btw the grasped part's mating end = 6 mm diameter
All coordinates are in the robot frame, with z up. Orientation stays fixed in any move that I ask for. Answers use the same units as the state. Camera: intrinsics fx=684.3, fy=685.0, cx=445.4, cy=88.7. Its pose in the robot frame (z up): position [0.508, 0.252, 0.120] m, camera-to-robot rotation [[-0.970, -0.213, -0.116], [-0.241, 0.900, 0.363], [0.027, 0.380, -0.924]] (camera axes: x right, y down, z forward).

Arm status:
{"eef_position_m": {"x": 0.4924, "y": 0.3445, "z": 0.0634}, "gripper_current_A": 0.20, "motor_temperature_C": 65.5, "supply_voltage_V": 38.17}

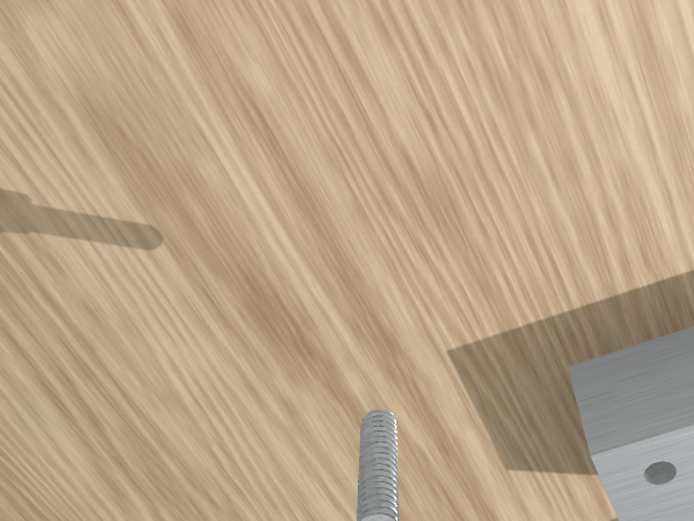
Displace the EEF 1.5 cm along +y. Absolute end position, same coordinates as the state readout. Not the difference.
{"x": 0.4924, "y": 0.3595, "z": 0.0634}
